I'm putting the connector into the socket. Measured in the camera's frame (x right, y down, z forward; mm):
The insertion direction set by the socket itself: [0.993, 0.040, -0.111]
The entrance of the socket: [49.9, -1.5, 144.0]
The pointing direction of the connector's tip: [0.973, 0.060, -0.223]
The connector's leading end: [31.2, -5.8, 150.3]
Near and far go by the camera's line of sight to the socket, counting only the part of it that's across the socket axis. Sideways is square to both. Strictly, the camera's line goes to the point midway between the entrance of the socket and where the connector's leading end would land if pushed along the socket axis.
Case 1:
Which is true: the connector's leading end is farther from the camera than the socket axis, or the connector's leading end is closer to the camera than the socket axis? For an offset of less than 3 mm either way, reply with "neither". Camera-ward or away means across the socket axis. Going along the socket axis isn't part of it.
farther
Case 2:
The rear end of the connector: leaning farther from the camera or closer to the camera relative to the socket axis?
farther
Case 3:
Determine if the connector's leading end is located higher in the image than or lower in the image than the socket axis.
higher
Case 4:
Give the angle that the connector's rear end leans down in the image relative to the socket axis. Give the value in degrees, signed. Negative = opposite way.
-0.9
